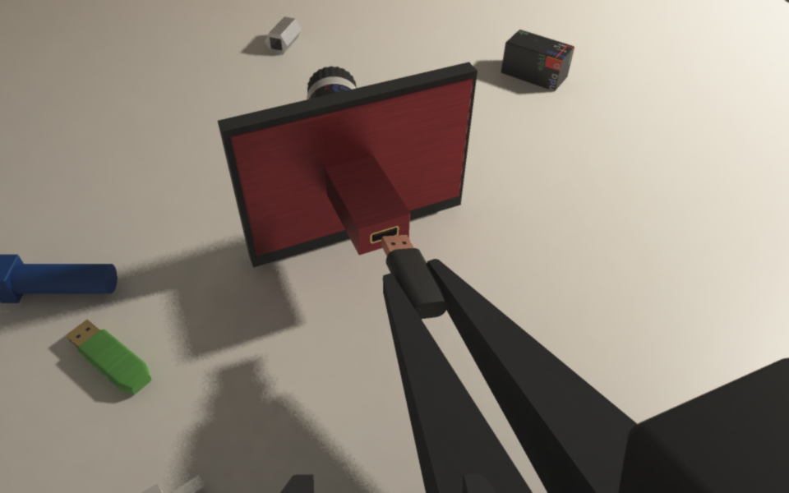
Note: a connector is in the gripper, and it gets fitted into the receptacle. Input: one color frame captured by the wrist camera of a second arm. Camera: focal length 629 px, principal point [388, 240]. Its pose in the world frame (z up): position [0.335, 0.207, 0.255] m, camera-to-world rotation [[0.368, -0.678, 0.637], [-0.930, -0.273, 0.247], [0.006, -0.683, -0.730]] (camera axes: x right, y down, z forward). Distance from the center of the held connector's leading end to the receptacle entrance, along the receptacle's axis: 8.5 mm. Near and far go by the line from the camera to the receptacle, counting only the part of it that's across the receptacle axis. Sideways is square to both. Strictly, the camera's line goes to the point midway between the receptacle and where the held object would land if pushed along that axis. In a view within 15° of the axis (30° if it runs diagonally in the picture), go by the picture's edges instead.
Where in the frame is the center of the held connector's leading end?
[393, 239]

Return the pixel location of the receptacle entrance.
[384, 234]

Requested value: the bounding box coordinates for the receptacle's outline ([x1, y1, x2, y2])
[371, 227, 397, 242]

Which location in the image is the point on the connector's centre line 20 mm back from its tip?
[409, 268]

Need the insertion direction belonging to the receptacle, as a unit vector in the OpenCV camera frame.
[-0.39, -0.67, 0.63]

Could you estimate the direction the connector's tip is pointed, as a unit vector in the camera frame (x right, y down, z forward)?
[-0.32, -0.63, 0.71]

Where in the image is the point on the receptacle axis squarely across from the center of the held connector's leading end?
[391, 247]

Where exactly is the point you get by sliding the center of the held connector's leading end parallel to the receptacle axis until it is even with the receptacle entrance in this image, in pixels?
[386, 226]

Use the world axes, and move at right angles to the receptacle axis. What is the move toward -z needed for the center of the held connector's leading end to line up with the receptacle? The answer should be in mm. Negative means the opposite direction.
+5.0

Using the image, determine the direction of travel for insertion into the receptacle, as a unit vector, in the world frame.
[0.71, 0.70, 0.00]

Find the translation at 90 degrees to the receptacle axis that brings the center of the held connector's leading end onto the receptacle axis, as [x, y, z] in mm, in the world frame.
[-0.6, 0.6, -5.0]

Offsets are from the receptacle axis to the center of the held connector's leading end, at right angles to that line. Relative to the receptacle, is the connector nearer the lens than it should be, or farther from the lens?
Nearer

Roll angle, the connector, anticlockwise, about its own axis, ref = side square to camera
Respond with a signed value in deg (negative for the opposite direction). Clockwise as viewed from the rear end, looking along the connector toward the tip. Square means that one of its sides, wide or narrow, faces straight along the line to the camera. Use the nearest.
-31

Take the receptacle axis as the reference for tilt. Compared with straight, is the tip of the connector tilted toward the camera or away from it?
The tip is tilted 6° away from the camera.

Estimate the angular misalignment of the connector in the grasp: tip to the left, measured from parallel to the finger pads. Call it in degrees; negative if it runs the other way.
-5

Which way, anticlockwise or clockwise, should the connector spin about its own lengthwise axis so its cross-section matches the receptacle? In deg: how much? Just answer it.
12° anticlockwise

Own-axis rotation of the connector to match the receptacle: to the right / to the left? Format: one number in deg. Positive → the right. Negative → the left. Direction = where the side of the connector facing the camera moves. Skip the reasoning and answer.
-12

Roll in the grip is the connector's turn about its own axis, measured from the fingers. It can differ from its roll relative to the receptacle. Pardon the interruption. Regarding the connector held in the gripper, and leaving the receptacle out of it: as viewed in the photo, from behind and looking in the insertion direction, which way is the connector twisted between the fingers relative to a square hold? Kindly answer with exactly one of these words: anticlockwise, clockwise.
clockwise

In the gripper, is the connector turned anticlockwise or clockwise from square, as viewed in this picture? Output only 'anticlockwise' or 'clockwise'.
clockwise
